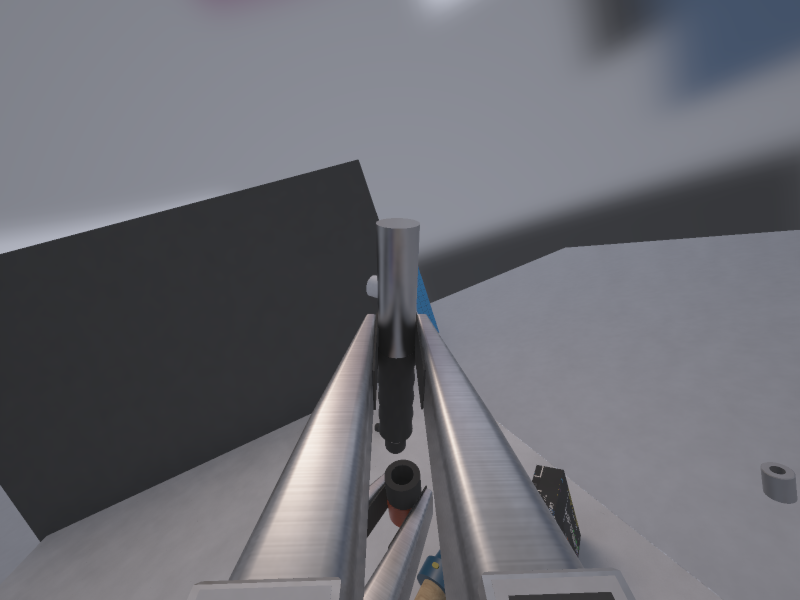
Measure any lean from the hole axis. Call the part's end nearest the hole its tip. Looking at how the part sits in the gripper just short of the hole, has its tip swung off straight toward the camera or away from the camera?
Its tip has swung 7.3° away from the camera.
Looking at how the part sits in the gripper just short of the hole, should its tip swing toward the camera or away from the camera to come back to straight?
Its tip should swing 7.3° toward the camera.
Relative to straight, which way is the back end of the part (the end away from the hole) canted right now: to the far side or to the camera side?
Camera side
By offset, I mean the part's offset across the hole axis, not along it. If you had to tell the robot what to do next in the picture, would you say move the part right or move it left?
I'd say move it right.
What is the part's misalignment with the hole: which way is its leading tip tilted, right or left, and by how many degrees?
Left, 4.5 degrees
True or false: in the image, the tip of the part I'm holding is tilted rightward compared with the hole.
False
